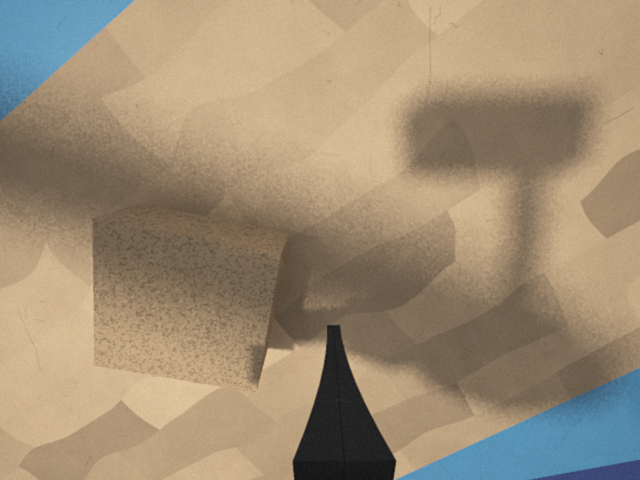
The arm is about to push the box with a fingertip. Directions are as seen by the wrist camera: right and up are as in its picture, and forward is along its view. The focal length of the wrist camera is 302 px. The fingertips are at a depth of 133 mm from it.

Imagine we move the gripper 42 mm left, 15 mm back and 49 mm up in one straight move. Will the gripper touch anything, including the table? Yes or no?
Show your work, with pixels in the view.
Path of the gripper's tip: (333, 330) to (227, 216)
Height above the table: 23 mm to 23 mm
After 31 mm, a finger hits the box at (276, 279).
Answer: Yes
